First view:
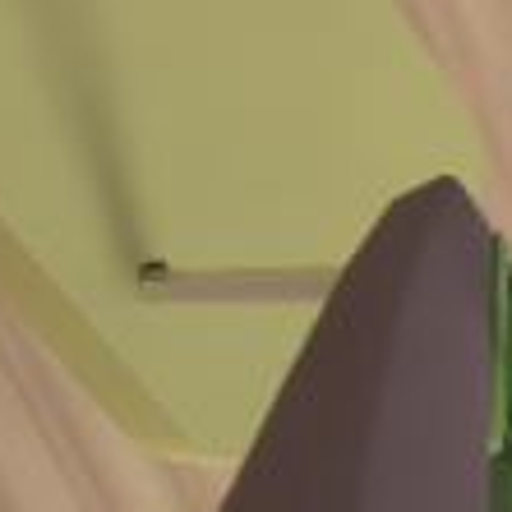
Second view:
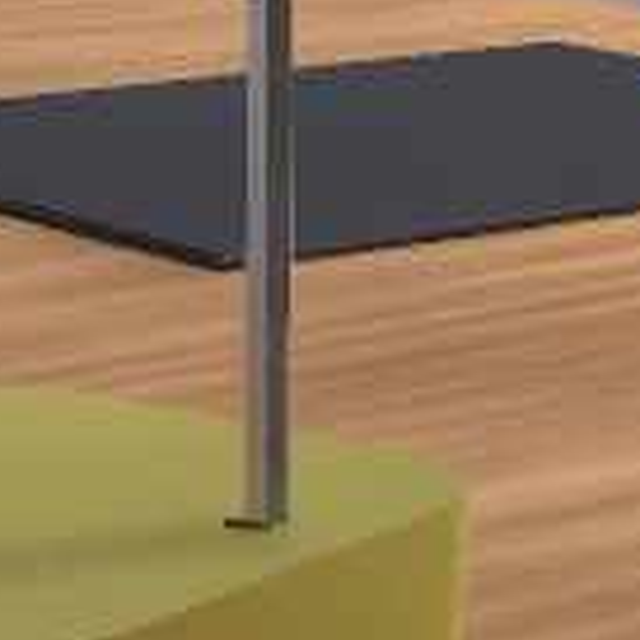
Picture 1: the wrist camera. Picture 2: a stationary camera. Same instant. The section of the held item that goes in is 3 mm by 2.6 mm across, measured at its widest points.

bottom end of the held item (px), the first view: [146, 288]
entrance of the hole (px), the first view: [154, 275]
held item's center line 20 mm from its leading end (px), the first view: [319, 284]
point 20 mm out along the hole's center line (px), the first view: [296, 269]
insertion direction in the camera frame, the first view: [-0.61, 0.05, 0.79]
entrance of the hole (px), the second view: [246, 524]
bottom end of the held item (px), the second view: [267, 523]
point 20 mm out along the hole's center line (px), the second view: [257, 209]
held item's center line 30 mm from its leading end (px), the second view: [269, 39]
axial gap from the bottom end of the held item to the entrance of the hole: 0.4 mm
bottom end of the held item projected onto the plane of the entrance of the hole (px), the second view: [267, 528]
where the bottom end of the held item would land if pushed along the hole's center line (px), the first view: [144, 288]
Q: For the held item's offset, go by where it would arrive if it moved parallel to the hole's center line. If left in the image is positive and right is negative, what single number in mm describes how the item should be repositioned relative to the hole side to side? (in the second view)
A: +1.3 mm
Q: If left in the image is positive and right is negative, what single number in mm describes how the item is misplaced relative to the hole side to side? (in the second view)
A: -1.3 mm
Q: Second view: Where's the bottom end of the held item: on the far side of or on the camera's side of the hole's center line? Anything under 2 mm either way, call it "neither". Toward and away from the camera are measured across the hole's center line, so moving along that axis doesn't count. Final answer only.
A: neither
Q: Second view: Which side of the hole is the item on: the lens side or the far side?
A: the lens side
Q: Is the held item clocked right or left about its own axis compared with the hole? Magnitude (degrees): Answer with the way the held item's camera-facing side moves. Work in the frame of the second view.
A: Can't tell exactly from this view: probably between 17° left and 20° right. A closer look or another angle would help.
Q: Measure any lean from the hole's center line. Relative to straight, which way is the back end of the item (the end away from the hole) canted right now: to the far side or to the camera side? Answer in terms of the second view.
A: Far side
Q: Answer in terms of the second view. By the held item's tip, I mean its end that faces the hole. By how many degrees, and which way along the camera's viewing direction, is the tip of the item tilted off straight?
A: 10° toward the camera
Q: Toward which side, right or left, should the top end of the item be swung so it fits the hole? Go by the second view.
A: right
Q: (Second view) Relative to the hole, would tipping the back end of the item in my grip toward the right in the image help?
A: Yes
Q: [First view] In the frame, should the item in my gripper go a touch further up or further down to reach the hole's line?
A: up
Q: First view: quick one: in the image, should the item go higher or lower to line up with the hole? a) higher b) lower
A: a
